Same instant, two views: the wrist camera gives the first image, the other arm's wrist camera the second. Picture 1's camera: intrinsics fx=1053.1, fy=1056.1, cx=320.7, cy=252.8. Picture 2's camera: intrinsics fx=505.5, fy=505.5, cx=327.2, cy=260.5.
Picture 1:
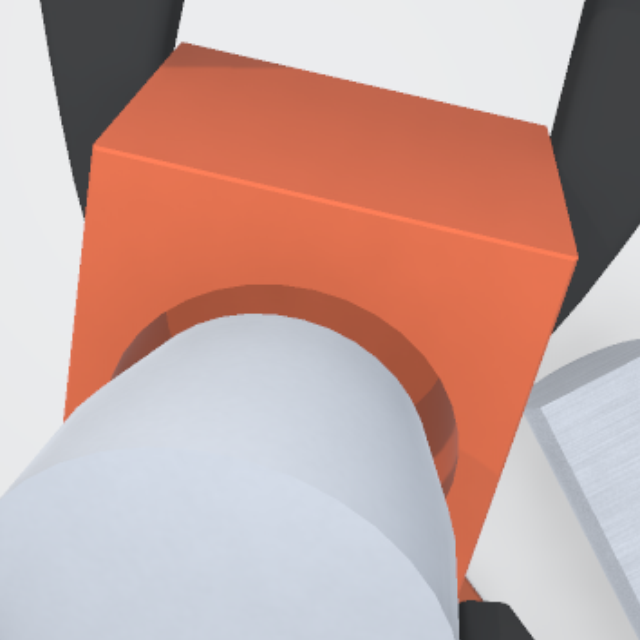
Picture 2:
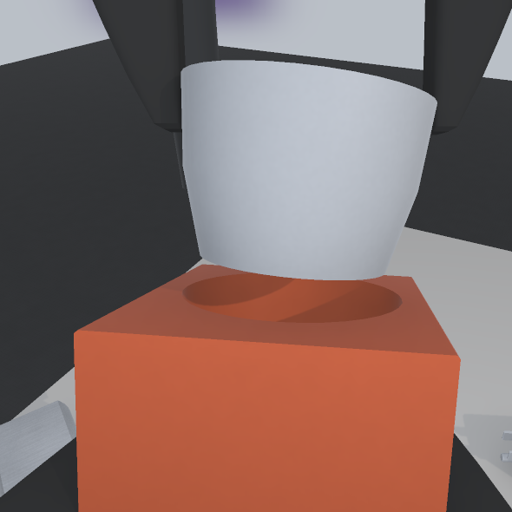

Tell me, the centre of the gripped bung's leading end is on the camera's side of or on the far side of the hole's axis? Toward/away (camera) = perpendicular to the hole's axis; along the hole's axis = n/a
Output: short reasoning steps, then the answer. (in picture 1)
Picture 1: leading end at [274, 447], hole at [279, 442]
Picture 2: leading end at [294, 260], hole at [293, 292]
Let g be the gap along the axis, d the offset away from picture 1's camera, and s the offset to the right in picture 1
s ≈ -0.3 mm
In picture 1 it looks 0.6 mm out along the axis: 0.61 g + 0.79 d = 0.6
In picture 2 it looks 4.8 mm out along the axis: 0.98 g + 0.22 d + 0.03 s = 4.8
Solving: g = 5.7 mm, d = -3.7 mm
Final answer: camera's side
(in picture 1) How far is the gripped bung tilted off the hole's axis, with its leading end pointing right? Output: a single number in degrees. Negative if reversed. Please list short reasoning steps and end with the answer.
Leading end at [274, 447]
20 mm back along its center line: [217, 612]
If it were straight, that would be at [233, 613]
The difference has a component of 15.2 px left
At about 13.63 px/mm, that's 15.2 / 13.63 = 1.1 mm
Its tail end leans asin(1.1 / 20) = 3° that way, so its leading end points right
Final answer: 3
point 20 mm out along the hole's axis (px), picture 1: [242, 593]
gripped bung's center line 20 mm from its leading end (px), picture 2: [307, 125]
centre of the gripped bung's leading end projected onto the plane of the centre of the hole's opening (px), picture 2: [292, 297]
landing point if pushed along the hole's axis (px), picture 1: [283, 411]
